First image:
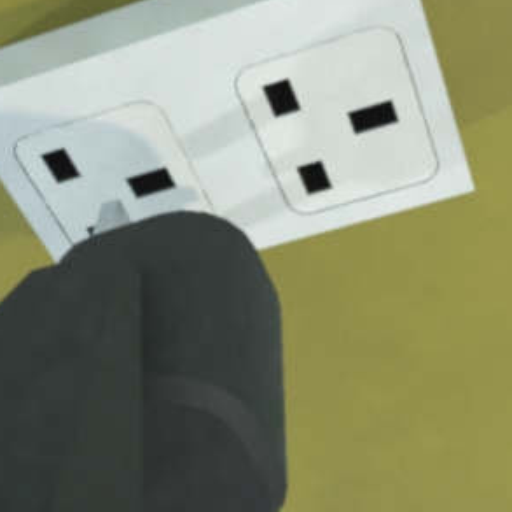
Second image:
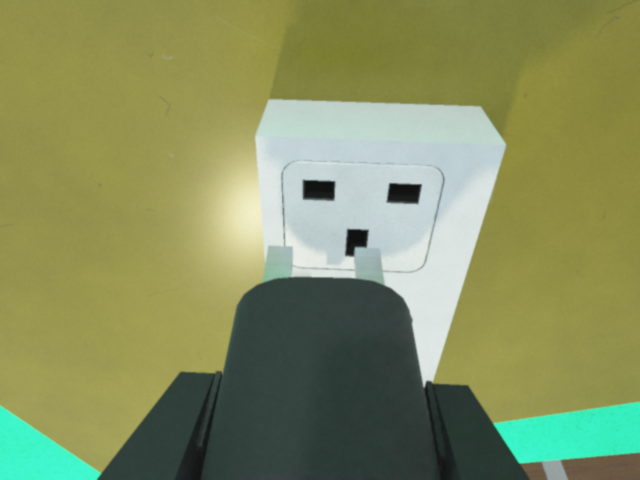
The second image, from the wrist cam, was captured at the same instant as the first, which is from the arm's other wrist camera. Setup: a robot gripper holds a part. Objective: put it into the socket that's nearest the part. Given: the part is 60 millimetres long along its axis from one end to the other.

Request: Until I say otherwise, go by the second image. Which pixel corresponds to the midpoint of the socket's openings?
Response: [358, 221]
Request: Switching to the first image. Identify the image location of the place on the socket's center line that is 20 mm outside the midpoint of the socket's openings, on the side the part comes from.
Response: [102, 251]
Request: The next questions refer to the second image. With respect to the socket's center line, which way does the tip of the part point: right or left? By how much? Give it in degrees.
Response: 1° left
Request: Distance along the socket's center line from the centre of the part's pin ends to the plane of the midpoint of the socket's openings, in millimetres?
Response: 10 mm
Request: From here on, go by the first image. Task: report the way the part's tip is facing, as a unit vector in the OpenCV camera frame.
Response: [-0.05, -0.46, 0.89]
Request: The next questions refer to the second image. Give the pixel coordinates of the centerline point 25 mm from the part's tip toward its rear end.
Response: [321, 356]
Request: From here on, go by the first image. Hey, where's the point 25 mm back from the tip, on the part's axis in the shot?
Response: [166, 319]
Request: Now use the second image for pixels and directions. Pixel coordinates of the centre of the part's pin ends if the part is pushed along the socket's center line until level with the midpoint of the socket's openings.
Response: [324, 253]
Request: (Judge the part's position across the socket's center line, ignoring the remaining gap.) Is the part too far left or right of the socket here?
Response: left
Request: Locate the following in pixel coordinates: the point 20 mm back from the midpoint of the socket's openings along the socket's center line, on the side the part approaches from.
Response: [361, 271]
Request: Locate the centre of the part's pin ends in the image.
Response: [323, 277]
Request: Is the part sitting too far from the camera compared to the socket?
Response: Yes
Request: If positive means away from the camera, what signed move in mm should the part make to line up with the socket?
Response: -11 mm
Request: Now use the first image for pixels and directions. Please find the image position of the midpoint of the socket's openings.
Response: [121, 191]
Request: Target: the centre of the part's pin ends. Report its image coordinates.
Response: [178, 236]
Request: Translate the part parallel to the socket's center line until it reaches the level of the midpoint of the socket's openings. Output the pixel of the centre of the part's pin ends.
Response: [184, 208]
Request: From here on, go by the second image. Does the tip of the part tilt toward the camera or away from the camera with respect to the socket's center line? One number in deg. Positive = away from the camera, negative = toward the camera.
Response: -3
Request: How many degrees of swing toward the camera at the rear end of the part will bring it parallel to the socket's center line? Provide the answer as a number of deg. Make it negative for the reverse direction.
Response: +3
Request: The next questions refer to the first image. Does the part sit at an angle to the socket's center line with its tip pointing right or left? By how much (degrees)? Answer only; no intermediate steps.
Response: 1° left
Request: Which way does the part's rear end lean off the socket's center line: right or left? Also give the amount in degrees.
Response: 1° right
